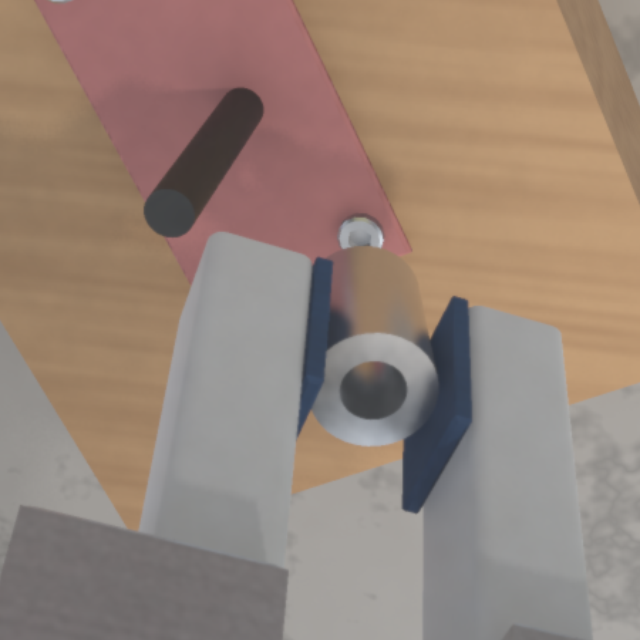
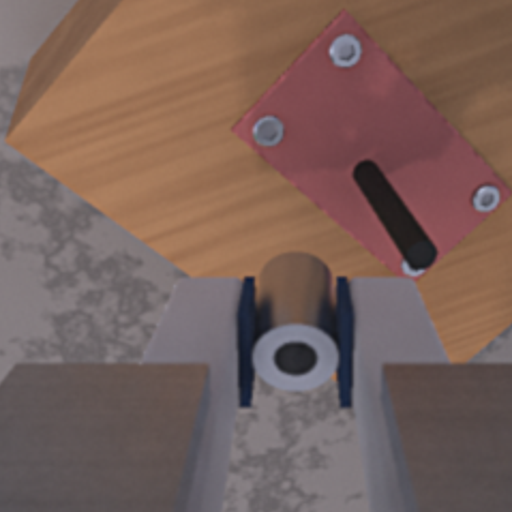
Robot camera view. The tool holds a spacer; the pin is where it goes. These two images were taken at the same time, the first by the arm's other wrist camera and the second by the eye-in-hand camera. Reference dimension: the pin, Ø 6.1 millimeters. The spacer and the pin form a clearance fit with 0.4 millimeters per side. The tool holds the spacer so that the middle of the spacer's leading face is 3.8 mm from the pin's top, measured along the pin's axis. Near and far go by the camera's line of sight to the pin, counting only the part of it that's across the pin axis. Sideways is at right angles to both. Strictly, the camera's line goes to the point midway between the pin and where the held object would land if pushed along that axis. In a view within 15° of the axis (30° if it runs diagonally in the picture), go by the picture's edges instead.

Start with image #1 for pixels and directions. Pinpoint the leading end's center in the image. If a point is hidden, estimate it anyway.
[362, 297]
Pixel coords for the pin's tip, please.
[169, 213]
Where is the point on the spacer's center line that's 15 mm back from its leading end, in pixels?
[369, 361]
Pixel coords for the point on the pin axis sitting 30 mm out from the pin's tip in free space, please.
[87, 330]
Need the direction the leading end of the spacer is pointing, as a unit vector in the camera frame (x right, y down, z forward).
[-0.05, -0.46, 0.89]
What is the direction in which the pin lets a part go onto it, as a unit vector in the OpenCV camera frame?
[0.15, -0.44, 0.88]
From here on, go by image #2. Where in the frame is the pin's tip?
[421, 255]
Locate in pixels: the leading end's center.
[295, 282]
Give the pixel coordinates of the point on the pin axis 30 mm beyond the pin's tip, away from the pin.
[484, 349]
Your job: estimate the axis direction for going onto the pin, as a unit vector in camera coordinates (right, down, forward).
[-0.19, -0.54, 0.82]
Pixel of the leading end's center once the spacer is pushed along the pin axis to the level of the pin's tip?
[291, 272]
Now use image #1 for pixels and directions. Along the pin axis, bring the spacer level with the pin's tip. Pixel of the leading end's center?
[366, 283]
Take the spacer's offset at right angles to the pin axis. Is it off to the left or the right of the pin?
right
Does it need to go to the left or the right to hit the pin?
left
